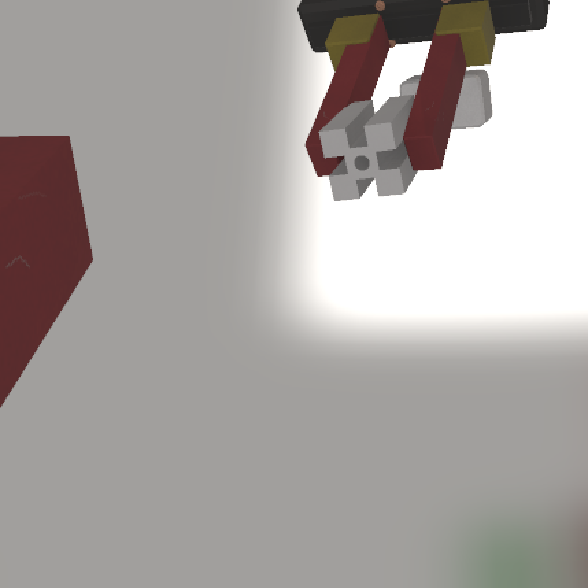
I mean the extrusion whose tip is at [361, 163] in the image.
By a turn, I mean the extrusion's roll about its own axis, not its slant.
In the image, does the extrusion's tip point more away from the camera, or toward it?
toward
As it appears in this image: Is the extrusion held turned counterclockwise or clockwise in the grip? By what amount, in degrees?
counterclockwise, 2 degrees
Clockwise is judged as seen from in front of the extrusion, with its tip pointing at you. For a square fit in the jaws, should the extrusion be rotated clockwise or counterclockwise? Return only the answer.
clockwise
